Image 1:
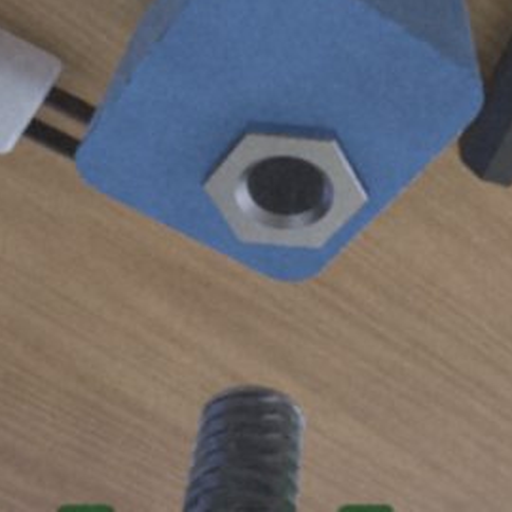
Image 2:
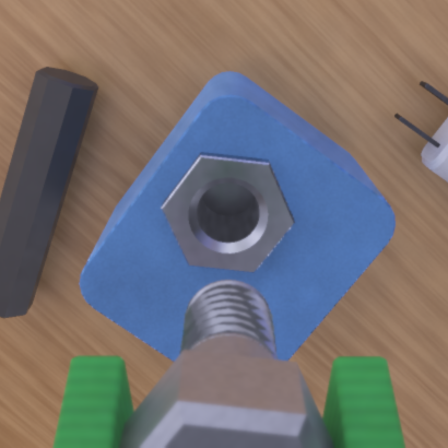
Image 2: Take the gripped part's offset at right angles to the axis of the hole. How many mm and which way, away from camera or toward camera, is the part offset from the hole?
2.0 mm away from the camera.

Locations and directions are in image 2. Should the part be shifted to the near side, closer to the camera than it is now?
Yes

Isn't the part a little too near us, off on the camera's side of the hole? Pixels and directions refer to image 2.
No
